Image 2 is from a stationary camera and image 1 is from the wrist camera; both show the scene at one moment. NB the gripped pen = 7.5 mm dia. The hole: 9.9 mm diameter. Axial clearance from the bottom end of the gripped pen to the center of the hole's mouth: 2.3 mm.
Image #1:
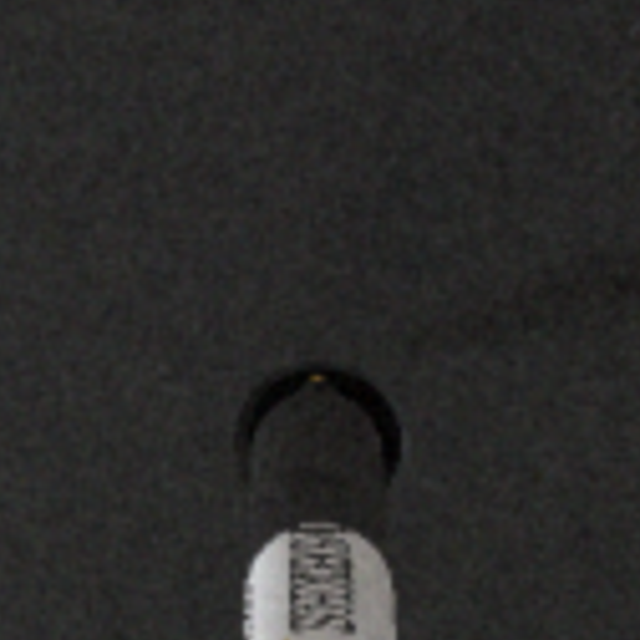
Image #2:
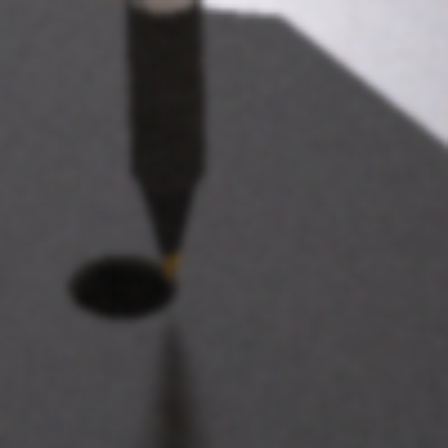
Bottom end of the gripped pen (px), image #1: [315, 381]
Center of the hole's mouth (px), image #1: [322, 446]
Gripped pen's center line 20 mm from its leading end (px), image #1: [317, 487]
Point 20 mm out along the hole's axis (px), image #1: [287, 557]
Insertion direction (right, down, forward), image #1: [0.10, -0.18, 0.98]
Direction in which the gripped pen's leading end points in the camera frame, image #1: [-0.01, -0.18, 0.98]
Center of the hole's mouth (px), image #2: [123, 287]
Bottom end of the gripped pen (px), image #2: [170, 276]
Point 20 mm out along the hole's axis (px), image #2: [124, 121]
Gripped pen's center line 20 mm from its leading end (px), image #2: [167, 122]
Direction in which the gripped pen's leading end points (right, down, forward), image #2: [0.04, 0.67, 0.74]
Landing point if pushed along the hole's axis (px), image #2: [170, 294]
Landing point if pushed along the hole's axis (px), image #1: [319, 370]
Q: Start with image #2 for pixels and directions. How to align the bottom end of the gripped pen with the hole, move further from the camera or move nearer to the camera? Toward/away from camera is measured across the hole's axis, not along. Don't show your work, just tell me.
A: Further
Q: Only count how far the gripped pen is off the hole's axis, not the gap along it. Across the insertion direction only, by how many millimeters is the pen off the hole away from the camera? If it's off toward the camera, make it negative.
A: -1.2 mm
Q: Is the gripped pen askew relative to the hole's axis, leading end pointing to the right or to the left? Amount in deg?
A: Right, 2°
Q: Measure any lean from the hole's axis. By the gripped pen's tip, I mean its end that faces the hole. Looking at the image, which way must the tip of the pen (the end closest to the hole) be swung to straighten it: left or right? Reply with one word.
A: left
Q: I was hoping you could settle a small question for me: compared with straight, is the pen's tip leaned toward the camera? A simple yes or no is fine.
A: No
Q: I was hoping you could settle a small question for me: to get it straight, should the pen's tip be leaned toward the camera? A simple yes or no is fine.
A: Yes
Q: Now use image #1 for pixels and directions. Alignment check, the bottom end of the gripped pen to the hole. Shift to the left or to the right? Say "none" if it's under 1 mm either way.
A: Right
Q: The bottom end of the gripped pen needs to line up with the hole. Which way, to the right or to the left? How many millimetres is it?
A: Right, 1.7 mm
